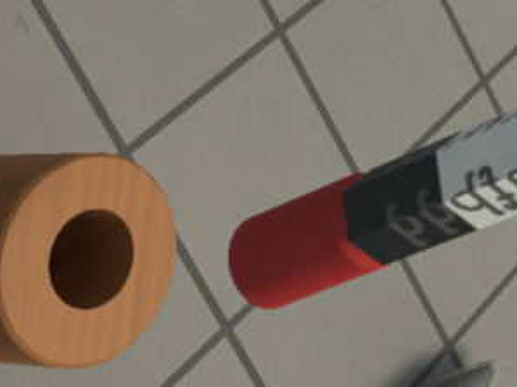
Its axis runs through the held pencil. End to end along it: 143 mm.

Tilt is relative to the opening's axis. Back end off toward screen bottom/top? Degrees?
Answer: Toward screen top, 16°

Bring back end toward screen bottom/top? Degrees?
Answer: Toward screen bottom, 16°
